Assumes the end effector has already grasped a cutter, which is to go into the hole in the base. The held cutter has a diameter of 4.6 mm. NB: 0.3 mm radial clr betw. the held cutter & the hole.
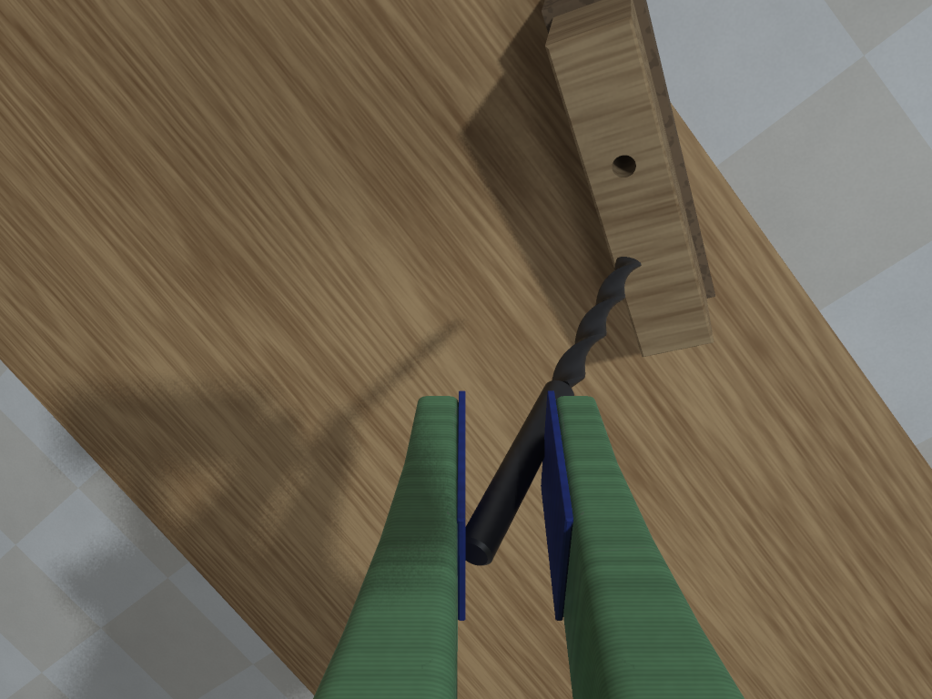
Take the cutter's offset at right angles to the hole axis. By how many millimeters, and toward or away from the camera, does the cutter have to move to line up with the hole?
0.7 mm toward the camera.
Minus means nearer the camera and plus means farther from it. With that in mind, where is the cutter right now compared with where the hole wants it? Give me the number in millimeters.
+0.7 mm
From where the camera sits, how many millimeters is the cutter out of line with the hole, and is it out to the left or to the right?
0.8 mm, to the right
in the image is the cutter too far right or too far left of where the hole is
too far right
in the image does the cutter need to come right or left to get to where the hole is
left
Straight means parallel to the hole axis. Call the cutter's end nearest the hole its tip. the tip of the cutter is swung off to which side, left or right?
right
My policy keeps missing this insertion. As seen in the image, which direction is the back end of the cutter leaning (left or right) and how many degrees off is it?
Left, 15 degrees
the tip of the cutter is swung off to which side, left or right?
right
